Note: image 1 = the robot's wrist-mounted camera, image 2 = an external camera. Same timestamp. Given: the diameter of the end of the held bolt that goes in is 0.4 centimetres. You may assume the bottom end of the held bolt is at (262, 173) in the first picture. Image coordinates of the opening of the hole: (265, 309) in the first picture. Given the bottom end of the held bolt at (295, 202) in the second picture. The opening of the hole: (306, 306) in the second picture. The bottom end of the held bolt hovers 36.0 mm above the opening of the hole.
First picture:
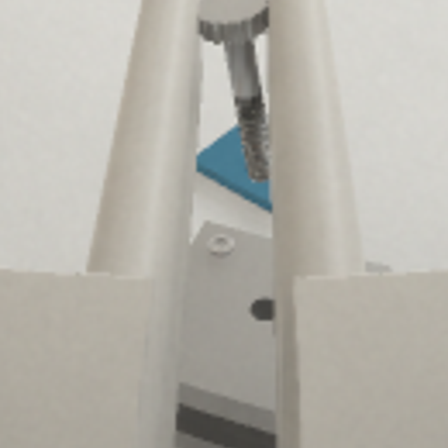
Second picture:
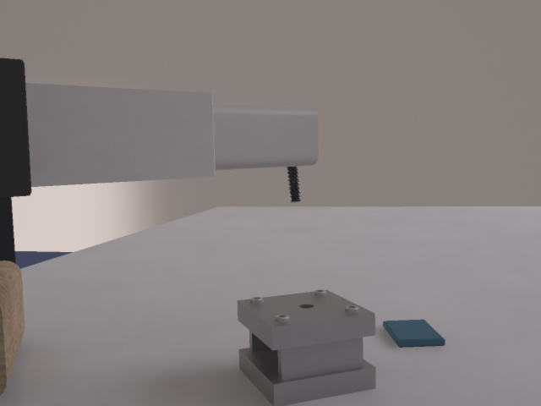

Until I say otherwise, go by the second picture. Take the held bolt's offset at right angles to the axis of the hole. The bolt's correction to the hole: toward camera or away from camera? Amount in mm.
Away from camera, 1.5 mm.
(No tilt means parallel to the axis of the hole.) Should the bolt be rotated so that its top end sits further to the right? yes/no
yes
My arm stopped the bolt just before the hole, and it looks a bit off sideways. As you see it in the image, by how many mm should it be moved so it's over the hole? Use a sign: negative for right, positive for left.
-2.7 mm
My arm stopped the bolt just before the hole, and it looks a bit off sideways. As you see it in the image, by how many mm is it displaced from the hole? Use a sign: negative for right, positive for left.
+2.7 mm
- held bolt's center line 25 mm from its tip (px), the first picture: (235, 28)
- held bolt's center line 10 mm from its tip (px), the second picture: (292, 172)
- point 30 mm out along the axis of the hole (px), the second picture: (304, 219)
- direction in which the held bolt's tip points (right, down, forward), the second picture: [0.10, 0.99, -0.02]
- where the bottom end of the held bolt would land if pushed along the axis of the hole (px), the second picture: (298, 307)
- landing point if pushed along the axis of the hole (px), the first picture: (260, 323)
